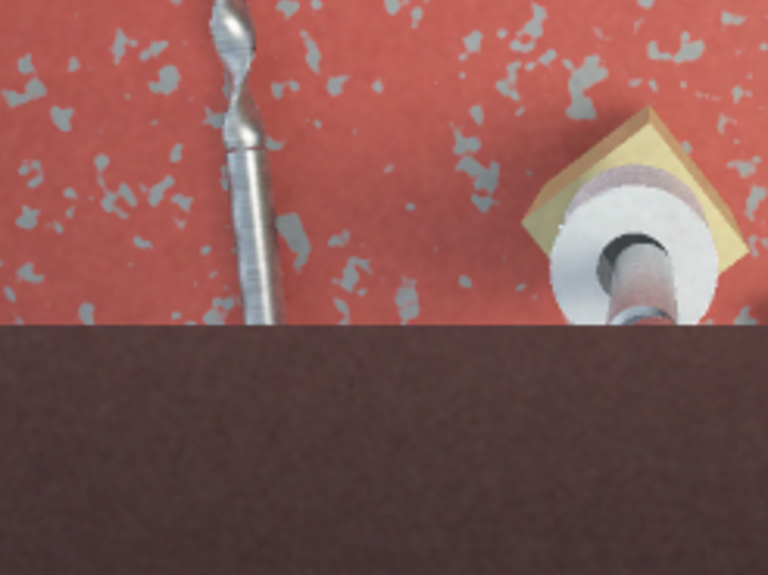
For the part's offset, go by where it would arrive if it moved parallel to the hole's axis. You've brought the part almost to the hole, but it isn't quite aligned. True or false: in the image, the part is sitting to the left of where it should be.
False
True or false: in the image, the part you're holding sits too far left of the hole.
False
